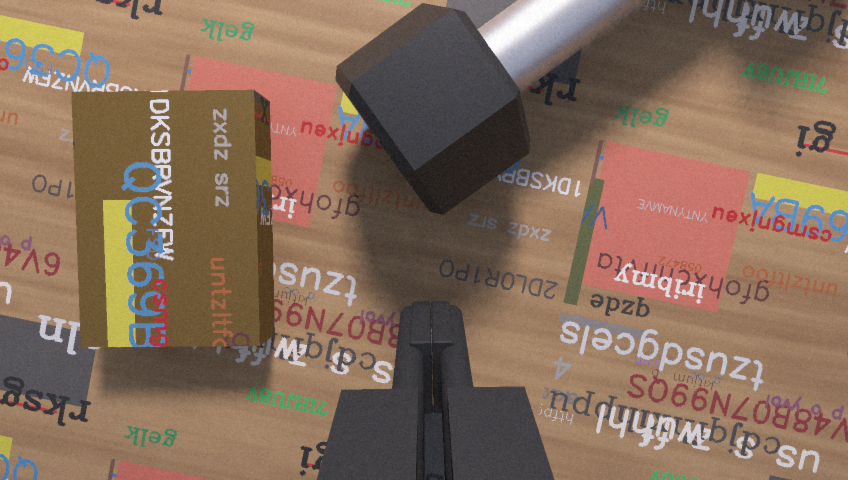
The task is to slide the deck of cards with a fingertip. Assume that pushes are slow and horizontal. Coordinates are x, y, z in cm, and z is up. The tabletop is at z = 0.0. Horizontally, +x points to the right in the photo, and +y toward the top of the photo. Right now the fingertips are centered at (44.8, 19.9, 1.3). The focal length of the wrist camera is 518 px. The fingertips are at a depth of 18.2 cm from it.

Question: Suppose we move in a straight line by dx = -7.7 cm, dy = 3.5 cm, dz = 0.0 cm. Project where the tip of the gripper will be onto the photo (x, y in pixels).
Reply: (212, 232)

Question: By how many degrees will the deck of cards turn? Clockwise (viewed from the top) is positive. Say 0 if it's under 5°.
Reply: 0
